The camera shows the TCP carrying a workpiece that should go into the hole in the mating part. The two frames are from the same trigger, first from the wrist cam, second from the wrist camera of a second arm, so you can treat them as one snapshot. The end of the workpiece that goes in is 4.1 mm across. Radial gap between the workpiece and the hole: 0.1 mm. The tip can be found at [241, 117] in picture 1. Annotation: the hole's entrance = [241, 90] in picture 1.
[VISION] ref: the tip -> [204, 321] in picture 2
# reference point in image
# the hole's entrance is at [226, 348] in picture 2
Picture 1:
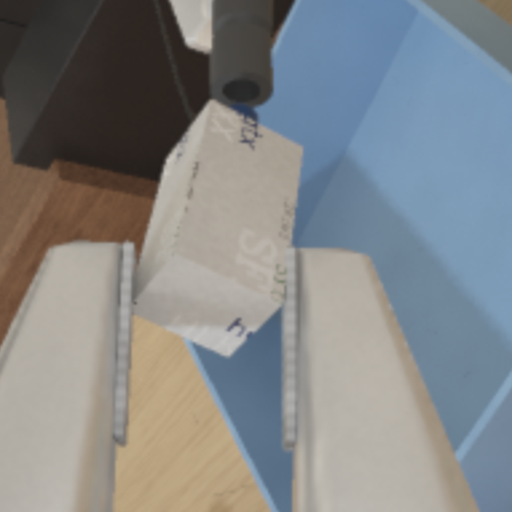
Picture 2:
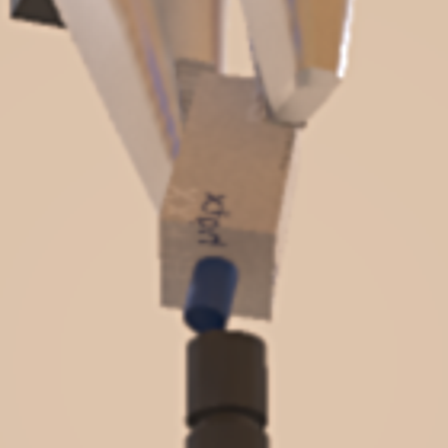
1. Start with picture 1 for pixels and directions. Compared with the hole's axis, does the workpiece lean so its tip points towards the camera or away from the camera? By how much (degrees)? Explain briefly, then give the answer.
If it were straight, the workpiece would be seen about 55° from end-on
It's seen about 41° from end-on
Its rear end leans 55 - 41 = 14° towards the camera, so its tip points away from the camera
So: away, 14°

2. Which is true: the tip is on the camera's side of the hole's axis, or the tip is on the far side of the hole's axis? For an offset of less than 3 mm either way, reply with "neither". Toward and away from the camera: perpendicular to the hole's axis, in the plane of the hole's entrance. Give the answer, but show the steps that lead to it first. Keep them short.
Picture 1: tip at [241, 117], hole at [241, 90]
Picture 2: tip at [204, 321], hole at [226, 348]
Let g be the gap along the axis, d the offset away from picture 1's camera, and s the offset to the right in picture 1
s ≈ 0.0 mm
In picture 1 it looks 3.0 mm out along the axis: 0.81 g + 0.59 d = 3.0
In picture 2 it looks -1.8 mm across the axis (right is positive): -0.88 d + 0.48 s = -1.8
Solving: g = 2.2 mm, d = 2.0 mm
So: neither

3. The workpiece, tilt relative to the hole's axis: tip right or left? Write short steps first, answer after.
Tip at [241, 117]
20 mm back along its center line: [214, 247]
If it were straight, that would be at [240, 278]
The difference has a component of 25.0 px left
At about 9.93 px/mm, that's 25.0 / 9.93 = 2.5 mm
Its rear end leans asin(2.5 / 20) = 7° that way, so its tip points right
So: right
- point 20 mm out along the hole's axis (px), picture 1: [240, 250]
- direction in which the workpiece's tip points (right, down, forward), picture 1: [0.15, -0.62, 0.77]
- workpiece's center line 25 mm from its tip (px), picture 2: [247, 138]
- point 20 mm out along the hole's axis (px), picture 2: [224, 159]
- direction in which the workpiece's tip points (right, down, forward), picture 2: [-0.16, 0.75, -0.64]
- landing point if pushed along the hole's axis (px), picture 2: [204, 343]
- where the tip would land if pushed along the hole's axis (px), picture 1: [241, 101]

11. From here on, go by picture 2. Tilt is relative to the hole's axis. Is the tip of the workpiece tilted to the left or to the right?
The tip is tilted to the left.

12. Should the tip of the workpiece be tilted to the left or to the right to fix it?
The tip should be tilted to the right.

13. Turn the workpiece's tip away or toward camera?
away

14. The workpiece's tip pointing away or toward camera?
toward
